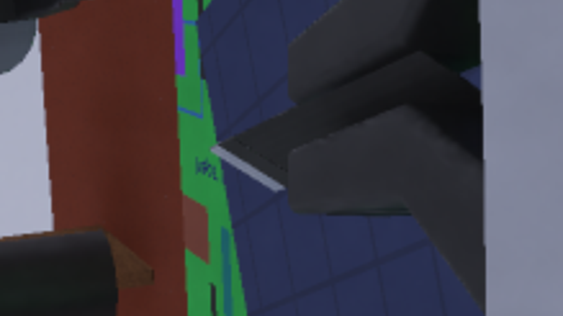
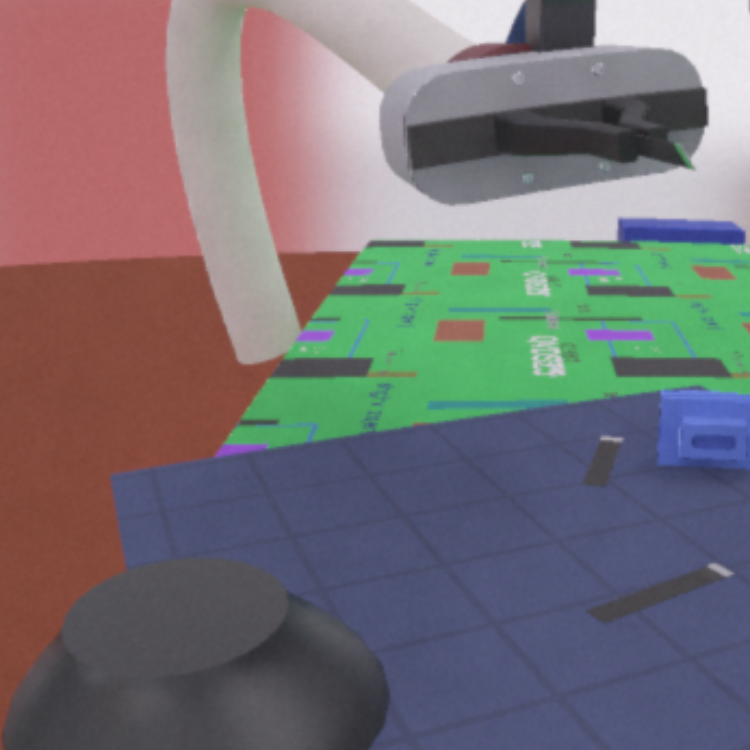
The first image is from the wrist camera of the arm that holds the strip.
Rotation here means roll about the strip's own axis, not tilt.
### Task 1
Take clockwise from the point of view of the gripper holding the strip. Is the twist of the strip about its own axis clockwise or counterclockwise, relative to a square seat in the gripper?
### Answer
Clockwise
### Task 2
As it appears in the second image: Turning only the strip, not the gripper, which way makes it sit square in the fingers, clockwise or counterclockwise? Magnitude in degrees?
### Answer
Clockwise, 29 deg
